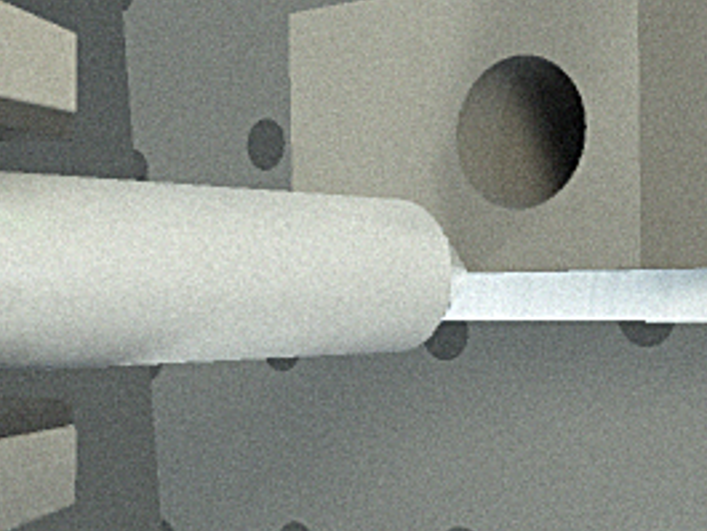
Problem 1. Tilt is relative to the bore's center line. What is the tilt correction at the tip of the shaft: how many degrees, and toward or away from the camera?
5.7° away from the camera

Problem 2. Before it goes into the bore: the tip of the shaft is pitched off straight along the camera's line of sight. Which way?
Toward the lens

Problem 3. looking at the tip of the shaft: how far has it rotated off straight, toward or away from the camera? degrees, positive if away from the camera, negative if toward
-5.7°

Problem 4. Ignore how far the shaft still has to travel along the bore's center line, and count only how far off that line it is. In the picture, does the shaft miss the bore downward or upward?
It misses downward in the picture.

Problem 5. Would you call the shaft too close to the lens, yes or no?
No

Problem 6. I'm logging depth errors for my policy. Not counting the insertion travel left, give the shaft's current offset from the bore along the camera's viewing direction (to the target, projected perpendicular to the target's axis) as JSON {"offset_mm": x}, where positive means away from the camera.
{"offset_mm": 6.7}

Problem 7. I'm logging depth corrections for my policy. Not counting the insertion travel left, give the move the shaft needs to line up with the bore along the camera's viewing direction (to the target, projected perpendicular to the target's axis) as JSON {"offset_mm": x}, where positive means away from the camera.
{"offset_mm": -6.7}
